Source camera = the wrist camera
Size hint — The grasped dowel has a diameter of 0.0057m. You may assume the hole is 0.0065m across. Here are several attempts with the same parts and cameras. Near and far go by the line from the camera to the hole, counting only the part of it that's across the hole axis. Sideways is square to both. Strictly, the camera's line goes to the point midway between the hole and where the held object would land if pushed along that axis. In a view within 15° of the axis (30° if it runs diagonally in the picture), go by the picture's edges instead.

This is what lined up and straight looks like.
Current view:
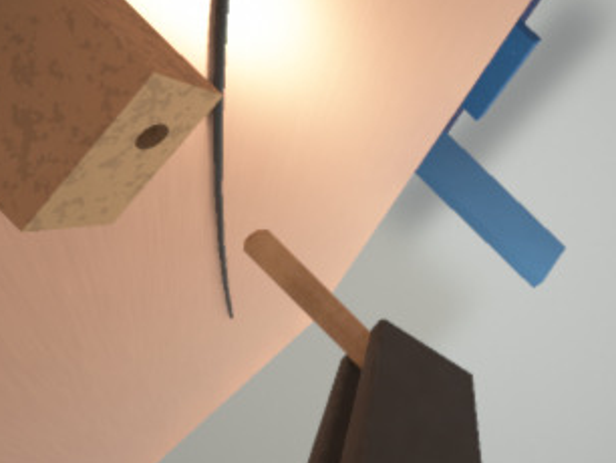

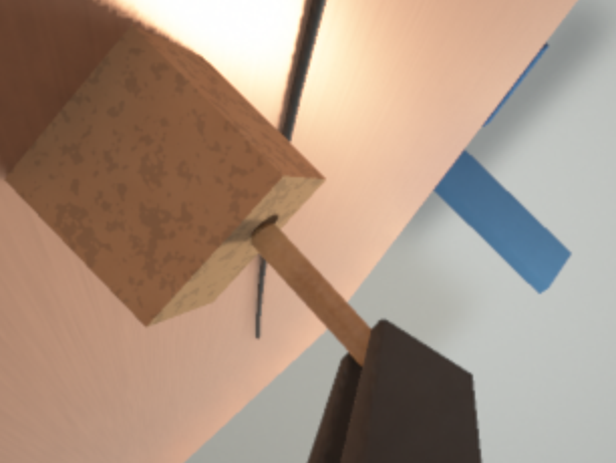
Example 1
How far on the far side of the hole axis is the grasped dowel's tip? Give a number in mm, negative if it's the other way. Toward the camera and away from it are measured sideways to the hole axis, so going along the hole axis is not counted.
-0.3
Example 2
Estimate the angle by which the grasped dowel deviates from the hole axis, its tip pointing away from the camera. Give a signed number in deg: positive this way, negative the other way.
2
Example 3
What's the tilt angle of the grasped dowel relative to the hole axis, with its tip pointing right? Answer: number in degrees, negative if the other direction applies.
2
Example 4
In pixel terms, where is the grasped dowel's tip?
[260, 231]

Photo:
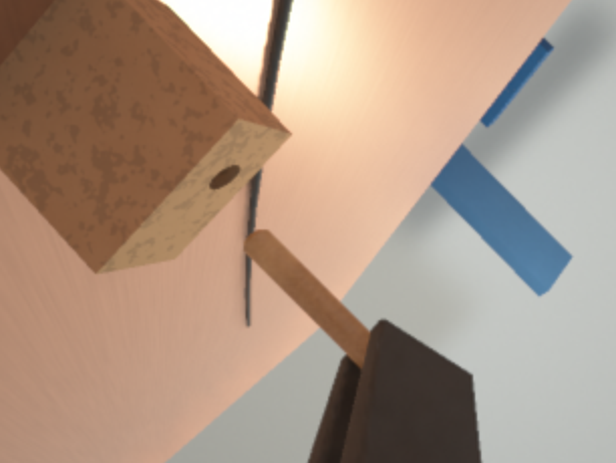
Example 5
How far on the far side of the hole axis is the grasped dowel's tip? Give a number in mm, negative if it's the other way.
1.9
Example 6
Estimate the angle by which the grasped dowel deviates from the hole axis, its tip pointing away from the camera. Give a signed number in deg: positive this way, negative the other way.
0
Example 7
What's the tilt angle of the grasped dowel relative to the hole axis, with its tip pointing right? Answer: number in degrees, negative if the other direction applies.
-2
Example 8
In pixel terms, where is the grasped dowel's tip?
[252, 236]

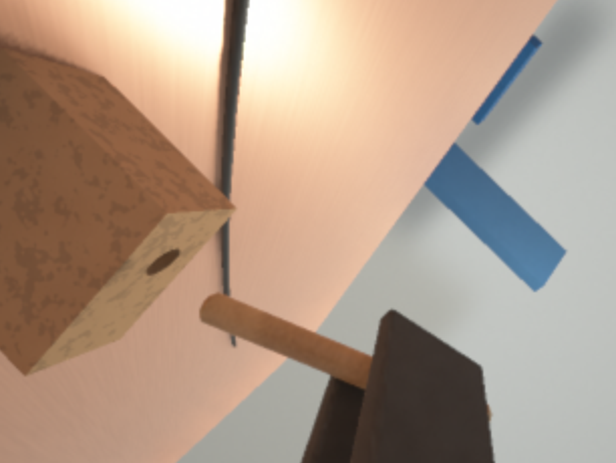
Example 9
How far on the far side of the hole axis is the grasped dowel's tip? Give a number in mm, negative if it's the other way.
1.5
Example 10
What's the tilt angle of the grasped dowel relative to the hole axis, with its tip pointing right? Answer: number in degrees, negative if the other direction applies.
-21
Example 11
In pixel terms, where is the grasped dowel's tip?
[205, 305]

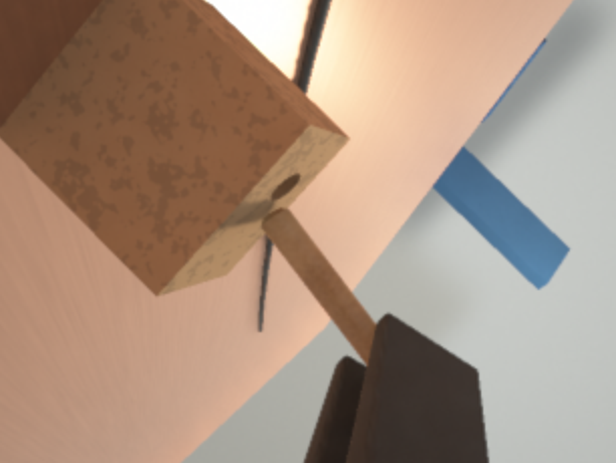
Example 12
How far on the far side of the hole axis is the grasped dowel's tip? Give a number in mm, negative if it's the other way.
3.2
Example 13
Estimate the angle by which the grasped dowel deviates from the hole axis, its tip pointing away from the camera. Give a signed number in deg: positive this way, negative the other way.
-8
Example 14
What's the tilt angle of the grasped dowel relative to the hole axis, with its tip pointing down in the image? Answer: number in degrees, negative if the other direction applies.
-8
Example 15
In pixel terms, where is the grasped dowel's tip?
[272, 213]

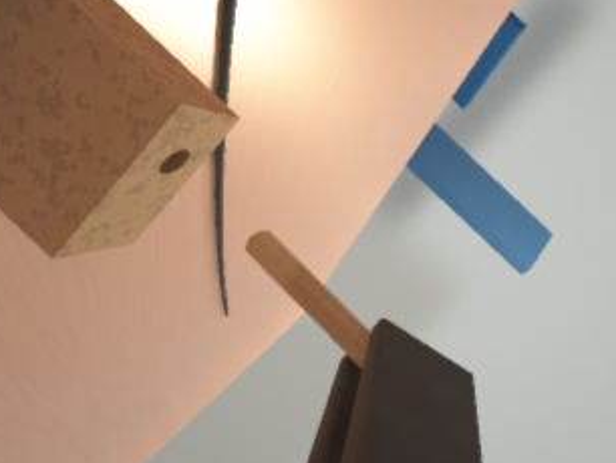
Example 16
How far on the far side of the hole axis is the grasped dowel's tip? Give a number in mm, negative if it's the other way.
-1.5
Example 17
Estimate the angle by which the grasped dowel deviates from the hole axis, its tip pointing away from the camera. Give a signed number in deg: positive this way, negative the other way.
5
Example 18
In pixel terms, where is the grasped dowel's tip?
[254, 237]

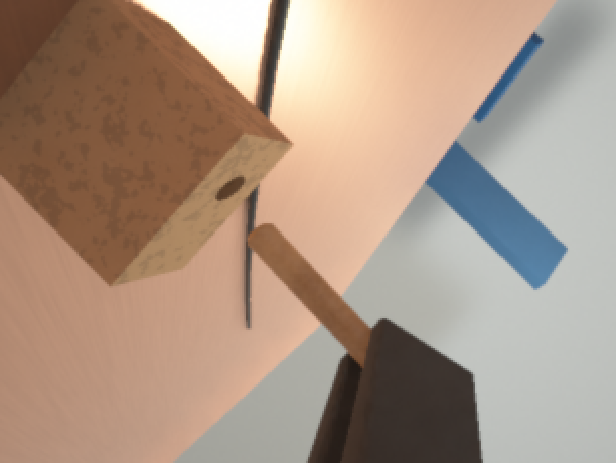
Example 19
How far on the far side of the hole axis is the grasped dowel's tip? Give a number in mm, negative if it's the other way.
-2.8
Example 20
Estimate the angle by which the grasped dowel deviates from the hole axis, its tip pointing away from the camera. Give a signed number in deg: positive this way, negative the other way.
-2
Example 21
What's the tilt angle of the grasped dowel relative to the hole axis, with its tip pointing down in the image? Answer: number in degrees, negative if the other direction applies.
-2
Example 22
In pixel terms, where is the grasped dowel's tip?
[257, 230]

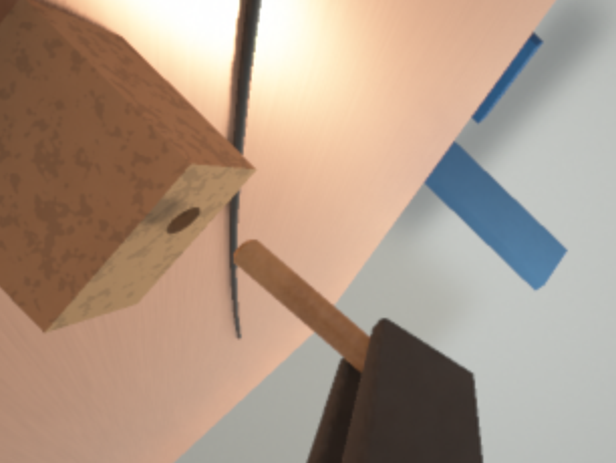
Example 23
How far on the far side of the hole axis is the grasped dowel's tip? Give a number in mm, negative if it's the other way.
4.1
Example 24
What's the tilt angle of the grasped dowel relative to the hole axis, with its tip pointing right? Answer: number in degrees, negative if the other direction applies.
-4
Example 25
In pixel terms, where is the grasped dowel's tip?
[242, 247]
